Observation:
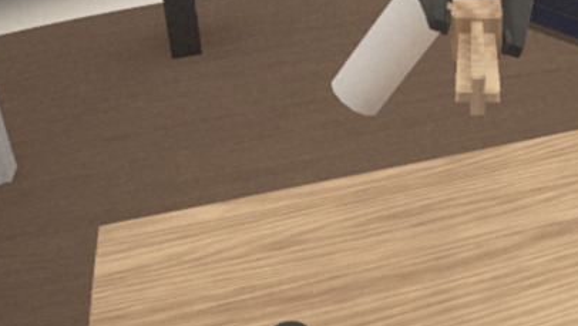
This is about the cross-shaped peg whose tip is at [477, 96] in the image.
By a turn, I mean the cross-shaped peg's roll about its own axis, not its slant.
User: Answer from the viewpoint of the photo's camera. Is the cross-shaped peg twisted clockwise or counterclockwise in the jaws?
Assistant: Counterclockwise
